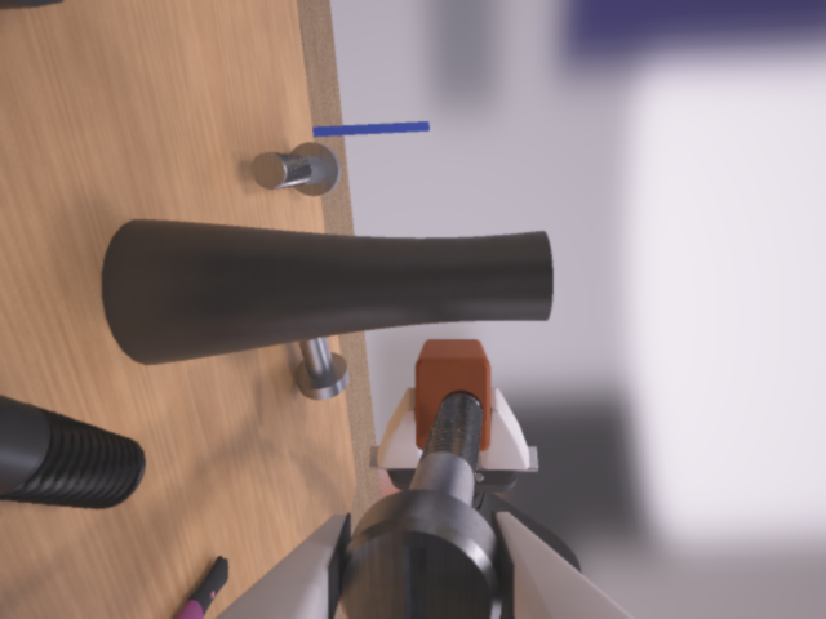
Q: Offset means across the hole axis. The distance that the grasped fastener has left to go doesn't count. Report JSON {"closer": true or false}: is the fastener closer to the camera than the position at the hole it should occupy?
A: {"closer": true}
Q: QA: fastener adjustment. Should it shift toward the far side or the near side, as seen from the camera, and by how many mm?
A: Far side, 2.1 mm
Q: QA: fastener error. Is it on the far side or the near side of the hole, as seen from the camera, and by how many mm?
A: Near side, 2.1 mm
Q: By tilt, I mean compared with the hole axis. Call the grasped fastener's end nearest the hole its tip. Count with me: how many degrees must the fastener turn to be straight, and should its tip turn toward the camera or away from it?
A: 6 degrees, away from the camera.
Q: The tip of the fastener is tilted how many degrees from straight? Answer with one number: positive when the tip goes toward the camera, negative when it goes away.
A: +6°
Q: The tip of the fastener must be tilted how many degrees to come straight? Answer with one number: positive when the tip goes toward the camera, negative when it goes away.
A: -6°
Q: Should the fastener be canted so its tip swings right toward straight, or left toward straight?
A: Left
